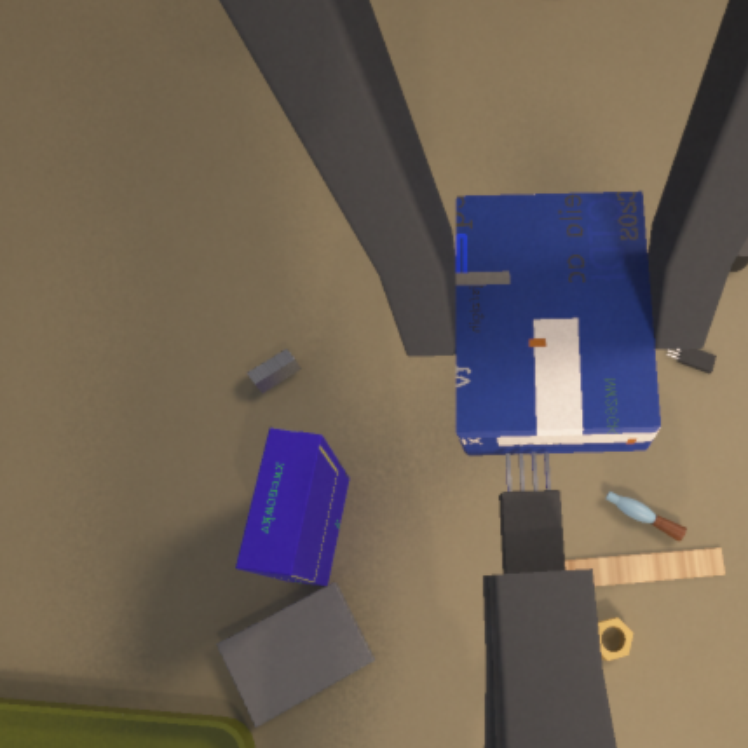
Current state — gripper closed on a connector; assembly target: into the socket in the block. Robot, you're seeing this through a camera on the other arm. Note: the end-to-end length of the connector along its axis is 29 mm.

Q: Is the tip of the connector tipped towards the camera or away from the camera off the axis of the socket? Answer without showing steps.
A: towards

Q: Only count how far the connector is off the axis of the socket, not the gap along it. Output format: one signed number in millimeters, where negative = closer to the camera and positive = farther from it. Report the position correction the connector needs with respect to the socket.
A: -2.2

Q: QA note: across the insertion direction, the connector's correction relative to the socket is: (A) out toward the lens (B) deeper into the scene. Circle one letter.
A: A

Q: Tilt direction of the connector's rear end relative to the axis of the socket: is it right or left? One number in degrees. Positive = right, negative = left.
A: 2

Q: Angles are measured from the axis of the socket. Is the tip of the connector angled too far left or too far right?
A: Too far left

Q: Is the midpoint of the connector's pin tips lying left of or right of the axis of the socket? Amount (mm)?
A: left, 1.9 mm

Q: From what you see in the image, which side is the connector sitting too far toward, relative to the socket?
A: The left

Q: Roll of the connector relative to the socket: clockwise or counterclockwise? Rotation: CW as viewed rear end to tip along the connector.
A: clockwise

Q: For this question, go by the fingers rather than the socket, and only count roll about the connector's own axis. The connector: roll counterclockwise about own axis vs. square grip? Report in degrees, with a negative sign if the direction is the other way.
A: -4
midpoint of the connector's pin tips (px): (527, 453)
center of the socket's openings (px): (537, 444)
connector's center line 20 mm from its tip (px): (533, 558)
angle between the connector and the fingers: 0 degrees
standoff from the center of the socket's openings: 1.0 mm
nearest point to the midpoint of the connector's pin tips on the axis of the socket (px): (537, 449)
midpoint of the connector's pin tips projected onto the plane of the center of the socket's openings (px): (527, 448)
